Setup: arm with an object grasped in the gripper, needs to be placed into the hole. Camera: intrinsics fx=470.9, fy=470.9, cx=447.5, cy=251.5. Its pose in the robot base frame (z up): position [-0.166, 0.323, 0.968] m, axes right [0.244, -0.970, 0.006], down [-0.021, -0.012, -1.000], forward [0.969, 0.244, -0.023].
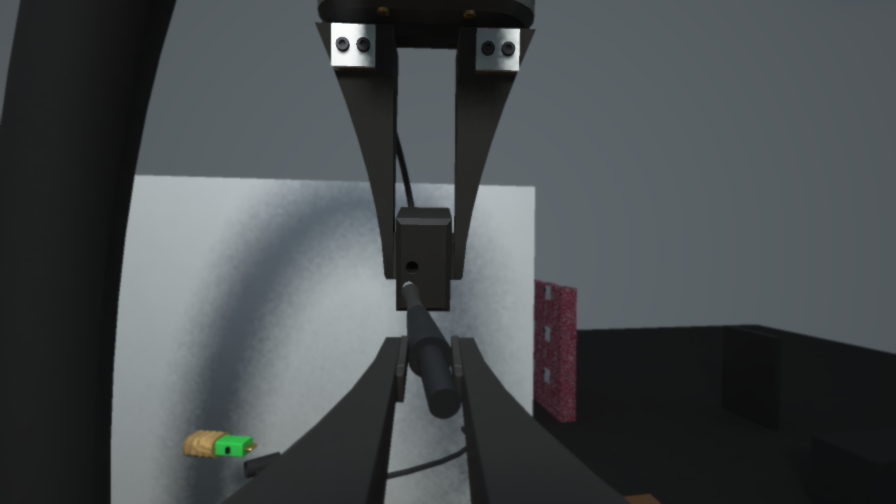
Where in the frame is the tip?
(408, 287)

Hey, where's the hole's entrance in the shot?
(412, 267)

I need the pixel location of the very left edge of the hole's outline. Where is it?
(405, 266)

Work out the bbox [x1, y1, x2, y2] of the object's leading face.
[402, 281, 414, 293]

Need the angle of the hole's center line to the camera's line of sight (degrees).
15 deg

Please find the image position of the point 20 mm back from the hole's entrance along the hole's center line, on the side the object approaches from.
(409, 281)

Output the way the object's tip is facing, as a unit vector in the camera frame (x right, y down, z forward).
[-0.17, -0.22, 0.96]

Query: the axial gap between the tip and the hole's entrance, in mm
21 mm

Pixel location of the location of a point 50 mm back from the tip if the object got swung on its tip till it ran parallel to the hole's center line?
(399, 344)

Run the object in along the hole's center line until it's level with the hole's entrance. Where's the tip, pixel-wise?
(411, 271)

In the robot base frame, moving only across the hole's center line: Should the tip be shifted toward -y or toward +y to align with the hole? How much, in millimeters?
0 mm

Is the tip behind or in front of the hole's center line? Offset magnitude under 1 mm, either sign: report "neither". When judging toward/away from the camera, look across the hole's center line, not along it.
Behind

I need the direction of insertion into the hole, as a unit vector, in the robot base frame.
[0.94, 0.27, 0.20]

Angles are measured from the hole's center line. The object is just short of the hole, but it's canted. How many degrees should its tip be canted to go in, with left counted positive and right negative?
-8°

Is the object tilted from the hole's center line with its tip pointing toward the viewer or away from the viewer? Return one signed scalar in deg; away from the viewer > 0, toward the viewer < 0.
+2

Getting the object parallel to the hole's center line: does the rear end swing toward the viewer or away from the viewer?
Away

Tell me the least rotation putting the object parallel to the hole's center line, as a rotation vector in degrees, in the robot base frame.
[2, 0, -8]

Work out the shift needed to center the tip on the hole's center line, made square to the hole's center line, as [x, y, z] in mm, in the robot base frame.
[-0.3, -0.5, 1.8]
